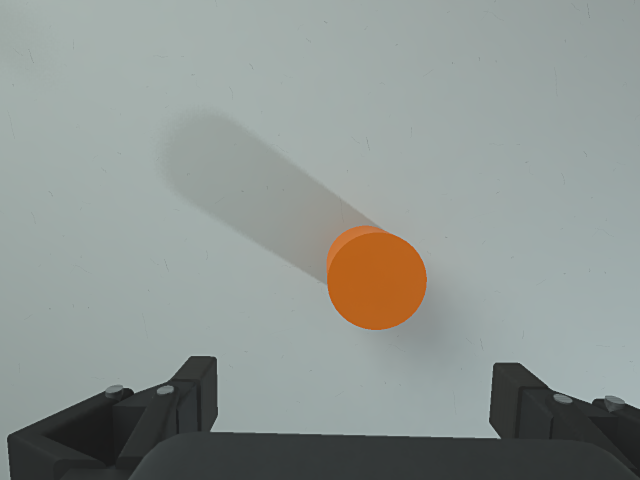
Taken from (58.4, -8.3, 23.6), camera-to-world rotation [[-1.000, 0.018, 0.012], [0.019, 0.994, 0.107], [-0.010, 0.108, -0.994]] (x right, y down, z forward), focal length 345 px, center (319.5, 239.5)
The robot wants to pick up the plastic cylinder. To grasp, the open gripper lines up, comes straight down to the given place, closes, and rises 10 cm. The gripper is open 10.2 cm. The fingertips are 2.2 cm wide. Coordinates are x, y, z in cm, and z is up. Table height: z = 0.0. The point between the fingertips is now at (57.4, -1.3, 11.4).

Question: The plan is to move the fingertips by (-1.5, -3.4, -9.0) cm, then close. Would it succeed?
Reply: Yes

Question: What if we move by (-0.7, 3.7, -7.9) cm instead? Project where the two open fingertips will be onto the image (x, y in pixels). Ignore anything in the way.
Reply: (270, 375) and (437, 379)

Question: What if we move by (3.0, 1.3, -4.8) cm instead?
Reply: (189, 362) and (386, 366)

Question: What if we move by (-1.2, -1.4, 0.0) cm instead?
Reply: (248, 350) and (524, 356)

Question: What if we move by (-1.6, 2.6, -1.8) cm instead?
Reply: (270, 421) and (505, 426)

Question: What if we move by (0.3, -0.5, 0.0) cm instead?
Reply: (209, 375) and (483, 381)
